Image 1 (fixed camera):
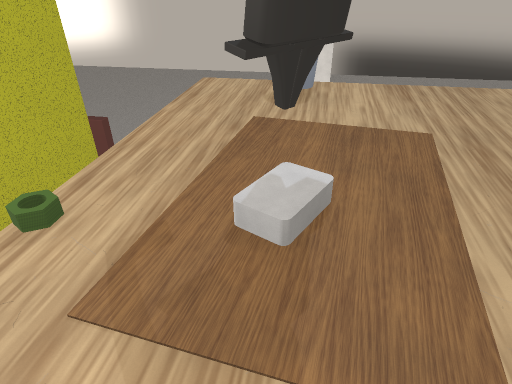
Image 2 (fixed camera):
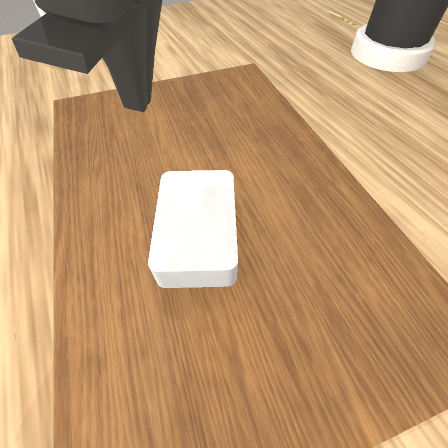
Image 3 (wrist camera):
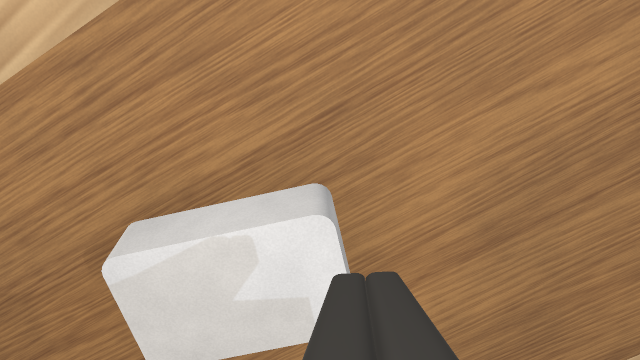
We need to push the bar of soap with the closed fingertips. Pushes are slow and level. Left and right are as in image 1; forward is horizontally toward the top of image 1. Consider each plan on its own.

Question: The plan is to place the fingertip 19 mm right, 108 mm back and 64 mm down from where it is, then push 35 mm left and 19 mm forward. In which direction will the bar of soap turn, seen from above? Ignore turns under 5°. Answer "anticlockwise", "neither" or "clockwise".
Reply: clockwise

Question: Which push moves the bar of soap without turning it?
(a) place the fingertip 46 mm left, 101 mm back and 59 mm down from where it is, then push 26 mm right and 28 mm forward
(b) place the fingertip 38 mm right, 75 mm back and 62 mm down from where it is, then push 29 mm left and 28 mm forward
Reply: (a)

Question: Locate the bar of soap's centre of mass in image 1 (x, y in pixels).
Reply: [285, 199]
